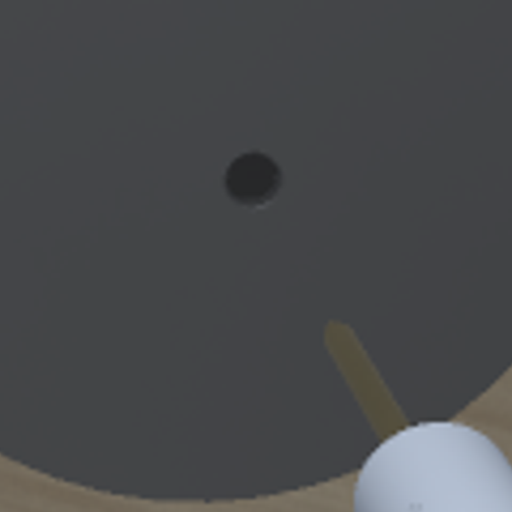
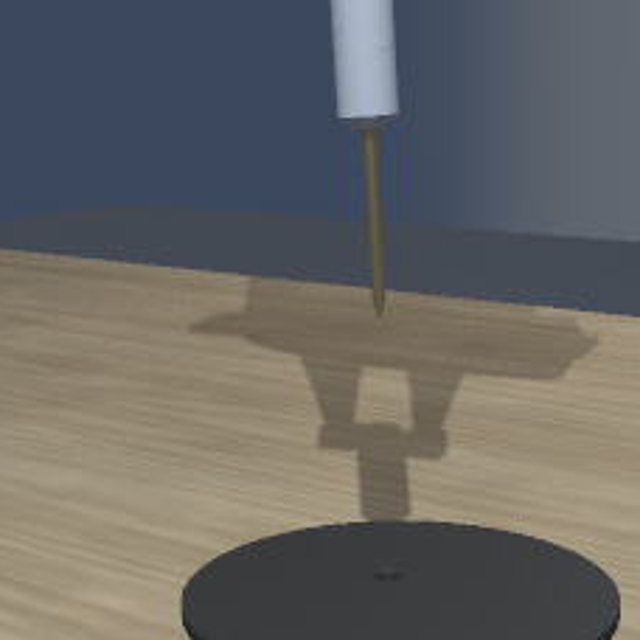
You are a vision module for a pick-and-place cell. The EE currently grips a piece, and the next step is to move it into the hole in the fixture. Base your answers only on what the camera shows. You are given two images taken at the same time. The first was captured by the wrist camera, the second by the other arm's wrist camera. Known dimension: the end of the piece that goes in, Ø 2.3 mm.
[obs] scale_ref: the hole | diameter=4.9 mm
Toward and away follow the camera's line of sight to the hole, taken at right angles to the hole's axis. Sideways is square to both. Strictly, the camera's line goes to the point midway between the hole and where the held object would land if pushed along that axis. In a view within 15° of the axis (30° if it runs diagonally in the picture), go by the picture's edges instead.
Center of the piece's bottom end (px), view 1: (329, 323)
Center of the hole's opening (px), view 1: (253, 181)
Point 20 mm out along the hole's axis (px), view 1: (281, 244)
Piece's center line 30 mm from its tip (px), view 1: (417, 470)
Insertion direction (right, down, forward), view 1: [-0.04, -0.38, 0.92]
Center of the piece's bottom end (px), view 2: (379, 318)
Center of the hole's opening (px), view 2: (387, 575)
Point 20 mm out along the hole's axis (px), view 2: (386, 469)
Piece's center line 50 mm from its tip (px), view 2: (362, 21)
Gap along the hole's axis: 48.0 mm
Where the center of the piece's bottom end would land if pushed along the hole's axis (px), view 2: (383, 579)
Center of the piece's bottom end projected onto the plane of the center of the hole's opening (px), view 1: (255, 157)

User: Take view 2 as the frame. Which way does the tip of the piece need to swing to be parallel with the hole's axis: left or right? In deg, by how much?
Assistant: Left, 3 degrees

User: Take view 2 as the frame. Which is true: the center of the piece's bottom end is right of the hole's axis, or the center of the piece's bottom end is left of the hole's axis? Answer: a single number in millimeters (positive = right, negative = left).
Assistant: -0.7

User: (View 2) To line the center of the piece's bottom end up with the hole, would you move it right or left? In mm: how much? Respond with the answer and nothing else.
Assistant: Right, 0.7 mm

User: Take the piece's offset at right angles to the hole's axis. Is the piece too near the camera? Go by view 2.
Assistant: Yes

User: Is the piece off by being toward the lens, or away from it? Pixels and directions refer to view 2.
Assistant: Toward the lens, 2.2 mm.
